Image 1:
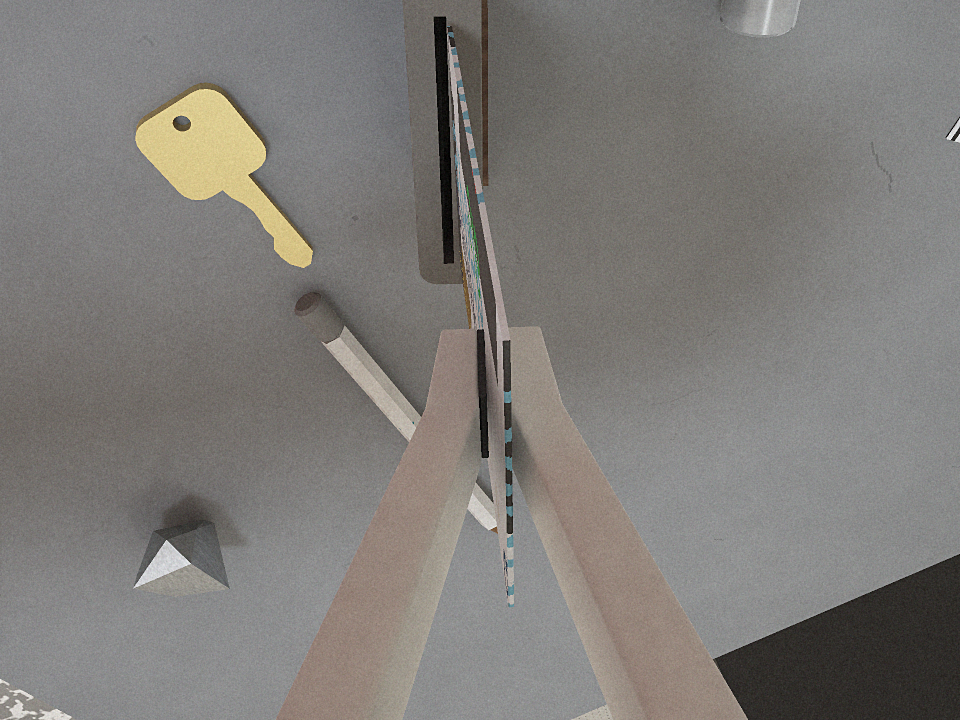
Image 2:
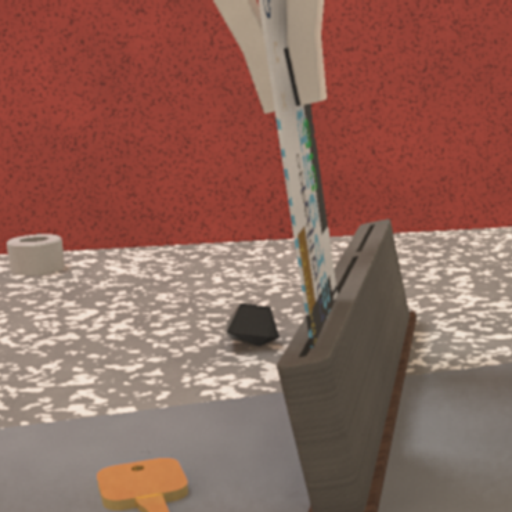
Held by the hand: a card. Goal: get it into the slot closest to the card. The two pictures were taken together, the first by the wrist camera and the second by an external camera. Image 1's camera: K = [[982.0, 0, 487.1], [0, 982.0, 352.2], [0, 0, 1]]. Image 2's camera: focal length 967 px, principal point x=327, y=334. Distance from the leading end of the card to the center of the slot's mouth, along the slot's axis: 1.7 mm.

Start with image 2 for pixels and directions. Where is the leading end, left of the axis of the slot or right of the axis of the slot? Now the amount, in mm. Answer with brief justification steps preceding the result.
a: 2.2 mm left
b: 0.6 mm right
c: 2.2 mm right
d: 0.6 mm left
Leading end at x=325, y=318, slot at x=318, y=325
Gap along the axis ≈ 1.7 mm
Pushed straight in, it lands at x=326, y=324
Its miss has a component of 7.9 px right
Scale that way ≈ 3.56 px/mm
Offset = 7.9 / 3.56 = 2.2 mm
Answer: c
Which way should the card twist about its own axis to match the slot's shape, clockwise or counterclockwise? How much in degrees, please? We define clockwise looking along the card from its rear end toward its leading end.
clockwise, 1°
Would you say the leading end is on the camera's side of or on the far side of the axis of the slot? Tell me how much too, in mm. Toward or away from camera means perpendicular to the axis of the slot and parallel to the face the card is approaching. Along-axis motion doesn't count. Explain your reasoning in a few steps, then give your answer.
Image 2: leading end at x=325, y=318, slot at x=318, y=325
Image 1: leading end at x=456, y=157, slot at x=444, y=151
Let g be the gap along the axis, d the offset away from image 2's camera, and s the offset to the right in image 2
s ≈ 2.2 mm
In image 2 it looks 1.5 mm out along the axis: 0.97 g + 0.25 d = 1.5
In image 1 it looks 1.0 mm out along the axis: 0.51 g - 0.83 d - 0.22 s = 1.0
Solving: g = 1.7 mm, d = -0.7 mm
Answer: camera's side, 0.7 mm
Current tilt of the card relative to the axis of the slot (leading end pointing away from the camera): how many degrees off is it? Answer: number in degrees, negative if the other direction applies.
1
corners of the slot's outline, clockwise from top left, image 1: x=433, y=17, x=446, y=17, x=454, y=263, x=443, y=263
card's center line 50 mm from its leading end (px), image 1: x=482, y=319
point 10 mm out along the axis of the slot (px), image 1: x=444, y=179
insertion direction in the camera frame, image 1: [-0.02, -0.67, 0.74]
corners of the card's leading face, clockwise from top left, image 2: x=334, y=295, x=337, y=295, x=314, y=346, x=311, y=346
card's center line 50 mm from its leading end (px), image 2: x=299, y=139
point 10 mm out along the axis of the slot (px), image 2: x=311, y=292
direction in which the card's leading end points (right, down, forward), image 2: [0.14, 0.95, 0.27]
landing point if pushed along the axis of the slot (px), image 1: x=456, y=152
